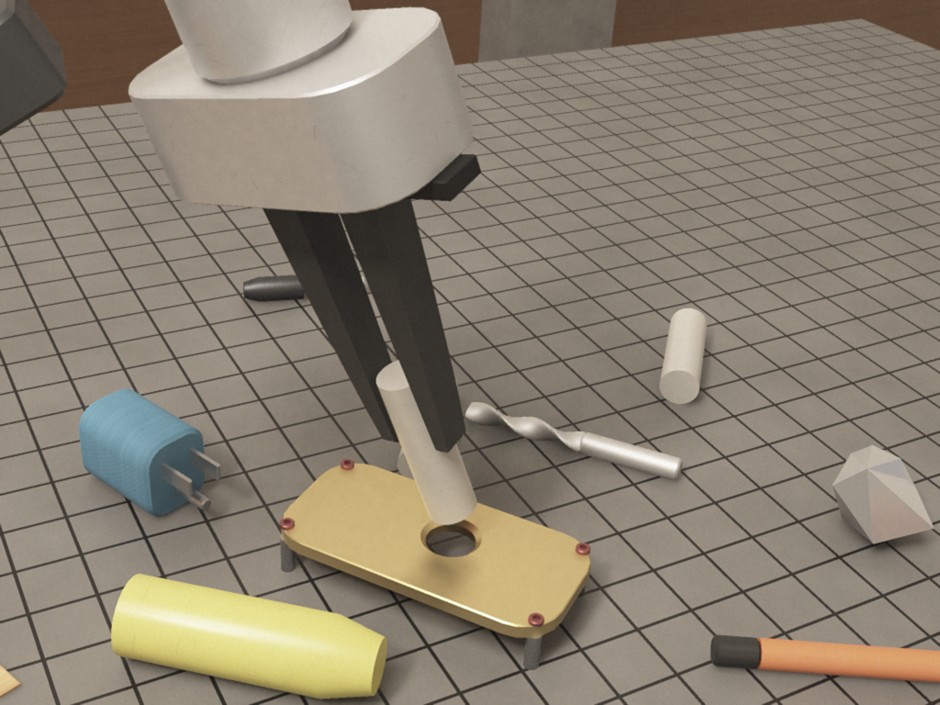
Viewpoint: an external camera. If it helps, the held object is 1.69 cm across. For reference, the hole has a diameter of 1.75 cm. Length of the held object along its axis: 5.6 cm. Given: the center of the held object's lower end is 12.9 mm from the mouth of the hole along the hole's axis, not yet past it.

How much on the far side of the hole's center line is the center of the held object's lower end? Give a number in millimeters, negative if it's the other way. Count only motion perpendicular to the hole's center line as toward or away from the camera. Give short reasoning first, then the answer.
Tip at (452, 507), hole at (451, 536)
Gap along the axis ≈ 12.9 mm
Pushed straight in, it lands at (450, 537)
Its miss has a component of 0.2 px nearer to the camera
Scale that way ≈ 1.89 px/mm
Offset = 0.2 / 1.89 = 0.1 mm
Answer: -0.1
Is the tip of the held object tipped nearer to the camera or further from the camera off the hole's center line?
Further
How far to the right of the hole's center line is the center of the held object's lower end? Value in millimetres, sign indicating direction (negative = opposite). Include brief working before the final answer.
Tip at (452, 507), hole at (451, 536)
Gap along the axis ≈ 12.9 mm
Pushed straight in, it lands at (450, 537)
Its miss has a component of 0.4 px to the left
Scale that way ≈ 2.93 px/mm
Offset = 0.4 / 2.93 = 0.1 mm
Answer: -0.1
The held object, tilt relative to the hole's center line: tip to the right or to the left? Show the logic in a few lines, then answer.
Tip at (452, 507)
50 mm back along its center line: (408, 390)
If it were straight, that would be at (461, 381)
The difference has a component of 52.2 px to the left
At about 3.18 px/mm, that's 52.2 / 3.18 = 16.4 mm
Its upper end leans asin(16.4 / 50) = 19° that way, so its tip points to the right
Answer: Right
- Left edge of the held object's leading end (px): (428, 511)
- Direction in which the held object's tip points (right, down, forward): [0.27, 0.80, 0.53]
